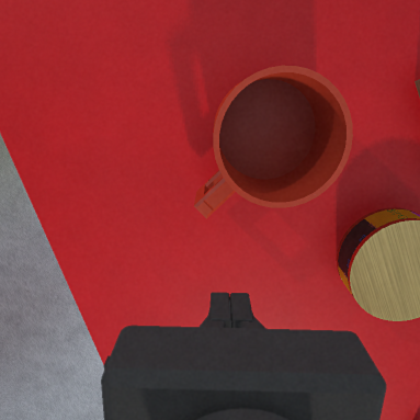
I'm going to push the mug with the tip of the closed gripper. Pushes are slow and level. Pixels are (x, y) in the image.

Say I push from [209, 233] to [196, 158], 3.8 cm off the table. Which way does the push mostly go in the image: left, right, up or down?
up

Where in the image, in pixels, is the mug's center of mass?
[265, 140]

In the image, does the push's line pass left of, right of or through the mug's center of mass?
Left of it

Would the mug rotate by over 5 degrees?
Yes
